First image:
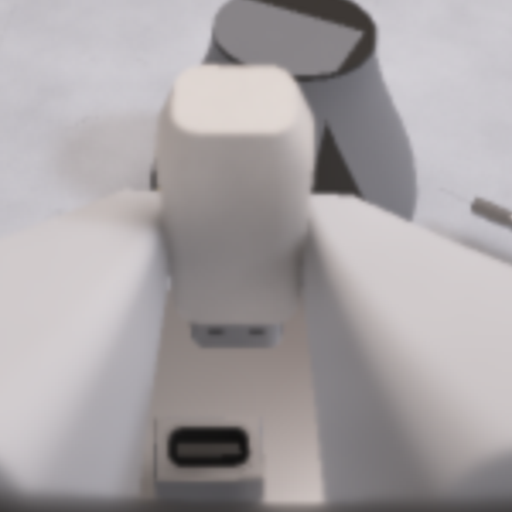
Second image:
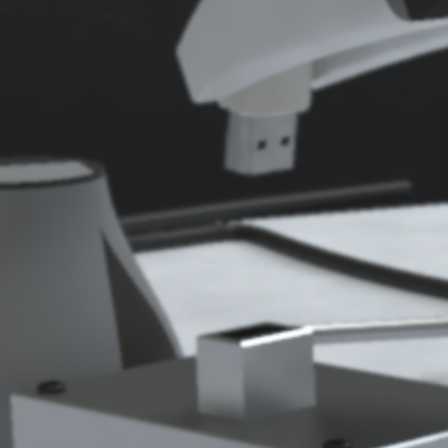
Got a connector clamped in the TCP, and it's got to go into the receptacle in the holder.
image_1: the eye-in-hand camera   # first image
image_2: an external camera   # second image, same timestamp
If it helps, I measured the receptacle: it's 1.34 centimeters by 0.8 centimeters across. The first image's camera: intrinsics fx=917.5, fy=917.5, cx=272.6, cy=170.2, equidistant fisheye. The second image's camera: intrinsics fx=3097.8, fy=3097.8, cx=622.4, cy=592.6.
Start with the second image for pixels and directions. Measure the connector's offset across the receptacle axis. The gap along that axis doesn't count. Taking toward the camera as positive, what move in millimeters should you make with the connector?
4.1 mm
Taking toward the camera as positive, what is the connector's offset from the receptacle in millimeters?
-4.1 mm
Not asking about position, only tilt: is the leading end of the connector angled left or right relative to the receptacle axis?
Left
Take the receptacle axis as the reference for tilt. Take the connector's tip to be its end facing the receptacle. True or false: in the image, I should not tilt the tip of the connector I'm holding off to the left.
True
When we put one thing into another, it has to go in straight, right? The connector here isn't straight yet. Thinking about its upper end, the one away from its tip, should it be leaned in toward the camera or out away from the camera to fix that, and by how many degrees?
Out away from the camera, 10 degrees.
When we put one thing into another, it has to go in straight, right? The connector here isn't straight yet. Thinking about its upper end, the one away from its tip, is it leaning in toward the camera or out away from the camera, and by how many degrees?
In toward the camera, 10 degrees.
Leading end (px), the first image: [236, 326]
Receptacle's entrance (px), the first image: [208, 447]
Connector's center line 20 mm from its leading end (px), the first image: [235, 251]
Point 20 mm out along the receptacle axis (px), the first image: [207, 377]
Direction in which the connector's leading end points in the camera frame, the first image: [-0.03, 0.59, 0.80]
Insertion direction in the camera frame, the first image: [-0.04, 0.74, 0.67]
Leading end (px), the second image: [258, 165]
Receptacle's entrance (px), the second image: [254, 332]
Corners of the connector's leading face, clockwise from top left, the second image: [219, 164], [272, 156], [297, 167], [244, 176]
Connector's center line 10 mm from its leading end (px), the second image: [262, 113]
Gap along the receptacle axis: 30.1 mm
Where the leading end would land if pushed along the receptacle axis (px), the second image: [264, 327]
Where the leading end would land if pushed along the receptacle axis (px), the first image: [234, 437]
